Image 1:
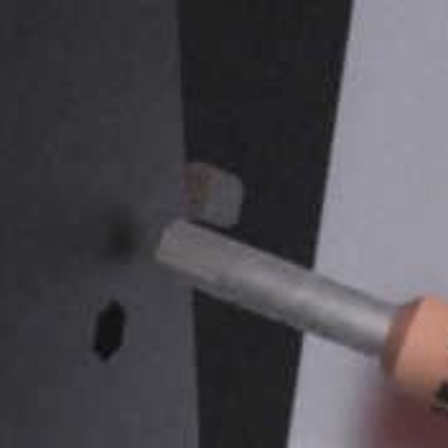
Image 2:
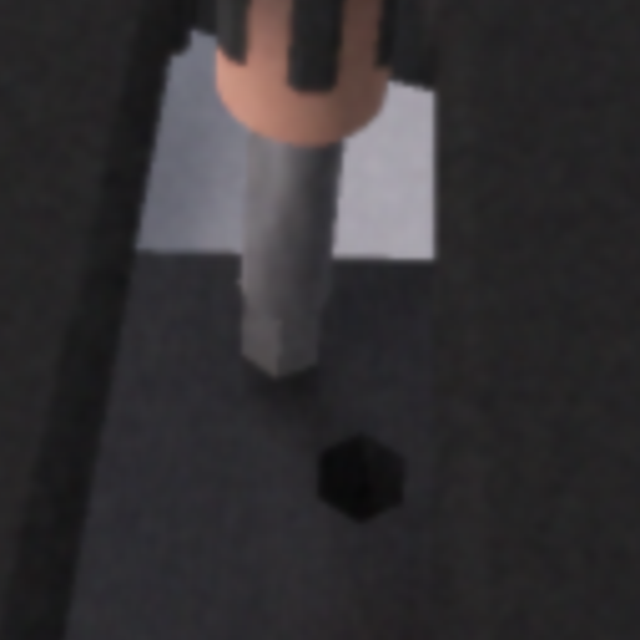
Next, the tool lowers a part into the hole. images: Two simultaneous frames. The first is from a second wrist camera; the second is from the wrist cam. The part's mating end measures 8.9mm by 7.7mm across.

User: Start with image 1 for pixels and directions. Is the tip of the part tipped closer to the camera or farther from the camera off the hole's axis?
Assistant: Closer
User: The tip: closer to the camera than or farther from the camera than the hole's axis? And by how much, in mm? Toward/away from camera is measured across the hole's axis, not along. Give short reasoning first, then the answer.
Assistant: Image 1: tip at [165, 245], hole at [110, 331]
Image 2: tip at [279, 342], hole at [360, 477]
Let g be the gap along the axis, d the offset away from image 1's camera, and s the offset downward in image 1
s ≈ -14.2 mm
In image 1 it looks 4.6 mm out along the axis: 0.9 g + 0.43 d + 0.03 s = 4.6
In image 2 it looks -6.6 mm across the axis (right is positive): 0.68 d + 0.73 s = -6.6
Solving: g = 2.9 mm, d = 5.5 mm
Answer: 5.5 mm farther
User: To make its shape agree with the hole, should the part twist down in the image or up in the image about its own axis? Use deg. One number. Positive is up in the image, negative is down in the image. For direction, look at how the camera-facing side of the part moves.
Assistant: 0
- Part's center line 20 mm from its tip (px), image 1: [290, 294]
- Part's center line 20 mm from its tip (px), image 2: [290, 217]
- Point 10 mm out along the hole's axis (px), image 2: [352, 409]
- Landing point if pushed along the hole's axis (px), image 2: [282, 361]
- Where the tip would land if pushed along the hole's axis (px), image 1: [146, 240]
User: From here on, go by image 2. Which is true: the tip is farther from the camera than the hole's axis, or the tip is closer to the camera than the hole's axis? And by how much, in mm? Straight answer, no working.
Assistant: 13.9 mm farther
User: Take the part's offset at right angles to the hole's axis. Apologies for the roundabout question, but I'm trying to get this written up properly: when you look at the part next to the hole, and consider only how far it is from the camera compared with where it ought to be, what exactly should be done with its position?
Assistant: Move it closer to the camera
